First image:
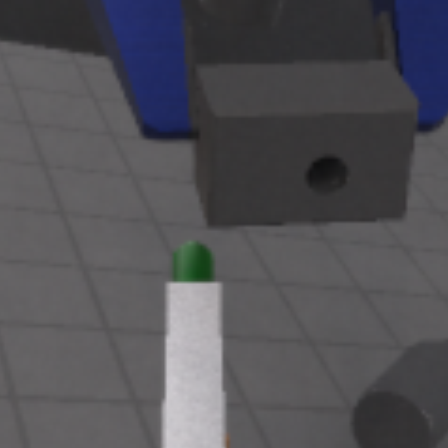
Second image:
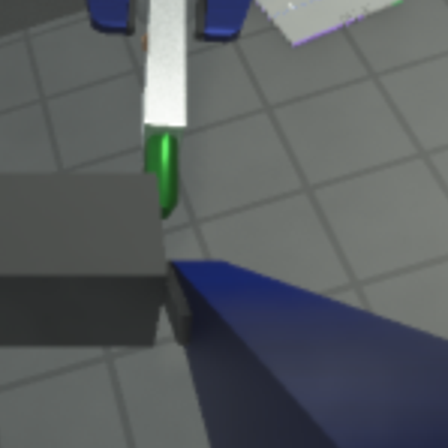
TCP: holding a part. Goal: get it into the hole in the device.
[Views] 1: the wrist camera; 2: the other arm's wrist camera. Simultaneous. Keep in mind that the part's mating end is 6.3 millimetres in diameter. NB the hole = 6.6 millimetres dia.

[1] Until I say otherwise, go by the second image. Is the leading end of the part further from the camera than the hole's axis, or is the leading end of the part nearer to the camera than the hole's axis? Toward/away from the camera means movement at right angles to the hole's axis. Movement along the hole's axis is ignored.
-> further

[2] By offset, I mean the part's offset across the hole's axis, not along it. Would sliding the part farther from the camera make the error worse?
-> Yes

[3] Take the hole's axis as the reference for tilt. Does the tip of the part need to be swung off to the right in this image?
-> Yes.

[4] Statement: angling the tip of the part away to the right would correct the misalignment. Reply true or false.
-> true

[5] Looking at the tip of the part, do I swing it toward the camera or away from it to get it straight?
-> Away
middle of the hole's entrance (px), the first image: (327, 176)
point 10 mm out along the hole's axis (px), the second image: (33, 164)
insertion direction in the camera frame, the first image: [-0.12, -0.53, 0.84]
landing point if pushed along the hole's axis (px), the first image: (188, 231)
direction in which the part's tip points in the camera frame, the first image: [-0.01, -0.58, 0.81]
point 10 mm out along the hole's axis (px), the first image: (341, 205)
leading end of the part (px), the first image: (192, 250)

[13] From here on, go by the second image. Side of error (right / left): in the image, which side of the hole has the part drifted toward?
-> Right

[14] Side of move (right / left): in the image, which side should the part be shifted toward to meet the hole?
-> Left
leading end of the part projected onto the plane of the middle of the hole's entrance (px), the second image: (163, 243)
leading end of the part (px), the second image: (159, 213)
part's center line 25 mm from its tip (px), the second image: (162, 111)
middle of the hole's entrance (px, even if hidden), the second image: (33, 213)
